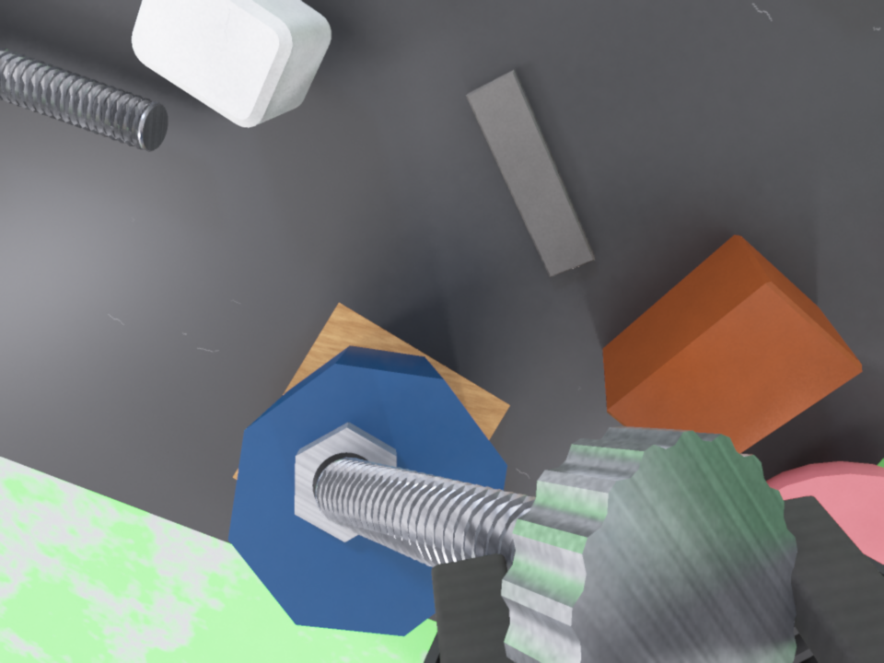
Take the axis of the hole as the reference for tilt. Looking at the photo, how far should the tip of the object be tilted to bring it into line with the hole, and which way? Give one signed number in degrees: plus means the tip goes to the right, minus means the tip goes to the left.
24°

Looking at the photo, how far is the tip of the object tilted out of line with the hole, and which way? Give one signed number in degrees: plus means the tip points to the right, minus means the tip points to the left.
-24°

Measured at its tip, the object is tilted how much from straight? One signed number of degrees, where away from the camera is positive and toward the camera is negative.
+13°

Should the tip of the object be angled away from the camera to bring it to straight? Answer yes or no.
no

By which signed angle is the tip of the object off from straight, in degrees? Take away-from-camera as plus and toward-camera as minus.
+13°
